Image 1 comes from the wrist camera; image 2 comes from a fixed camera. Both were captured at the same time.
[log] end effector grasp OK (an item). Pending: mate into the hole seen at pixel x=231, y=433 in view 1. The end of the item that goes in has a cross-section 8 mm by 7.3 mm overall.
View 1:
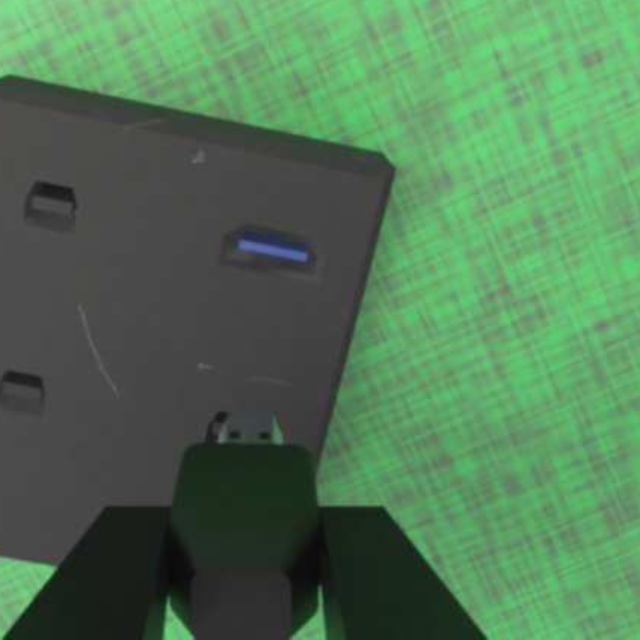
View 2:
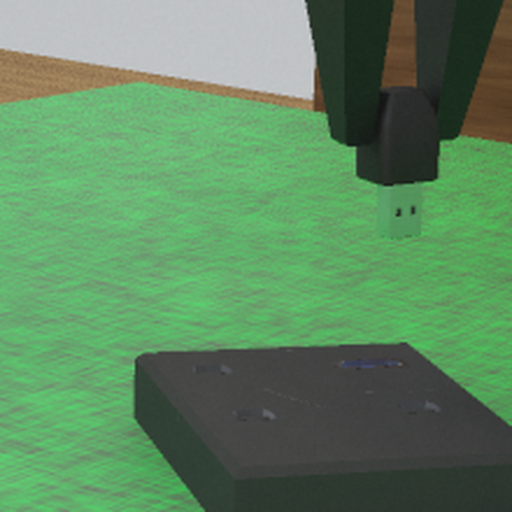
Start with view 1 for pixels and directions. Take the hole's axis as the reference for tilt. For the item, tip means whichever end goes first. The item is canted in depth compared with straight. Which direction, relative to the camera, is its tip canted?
Away from the camera
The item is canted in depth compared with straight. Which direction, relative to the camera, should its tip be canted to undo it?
Toward the camera
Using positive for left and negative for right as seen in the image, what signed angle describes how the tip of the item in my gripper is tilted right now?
-2°
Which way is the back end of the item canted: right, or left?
It's canted left.
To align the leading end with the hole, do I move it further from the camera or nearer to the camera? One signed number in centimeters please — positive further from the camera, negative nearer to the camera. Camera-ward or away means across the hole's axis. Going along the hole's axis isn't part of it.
1.82
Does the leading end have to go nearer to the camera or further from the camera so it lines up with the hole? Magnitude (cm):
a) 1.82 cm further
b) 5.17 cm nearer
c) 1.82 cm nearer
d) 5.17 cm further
a
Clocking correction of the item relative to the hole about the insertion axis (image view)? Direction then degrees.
CW 12 deg
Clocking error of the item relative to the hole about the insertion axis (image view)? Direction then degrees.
CCW 12 deg
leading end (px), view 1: (250, 439)
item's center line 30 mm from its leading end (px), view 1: (241, 603)
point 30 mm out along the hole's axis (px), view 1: (227, 548)
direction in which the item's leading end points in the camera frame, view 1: [0.04, -0.20, 0.98]
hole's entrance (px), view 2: (419, 406)
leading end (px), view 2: (396, 234)
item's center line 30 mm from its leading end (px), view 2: (398, 93)
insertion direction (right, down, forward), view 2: [-0.05, 0.93, 0.37]
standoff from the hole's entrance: 3.29 cm
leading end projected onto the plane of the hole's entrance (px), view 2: (387, 382)
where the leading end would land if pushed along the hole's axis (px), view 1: (249, 335)
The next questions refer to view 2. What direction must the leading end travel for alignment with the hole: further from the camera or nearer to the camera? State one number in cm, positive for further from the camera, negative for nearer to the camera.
-1.69
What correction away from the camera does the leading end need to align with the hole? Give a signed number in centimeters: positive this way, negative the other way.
-1.69
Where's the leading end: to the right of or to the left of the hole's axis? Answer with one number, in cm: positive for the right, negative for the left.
-0.72
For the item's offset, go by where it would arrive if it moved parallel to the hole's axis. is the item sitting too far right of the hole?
no
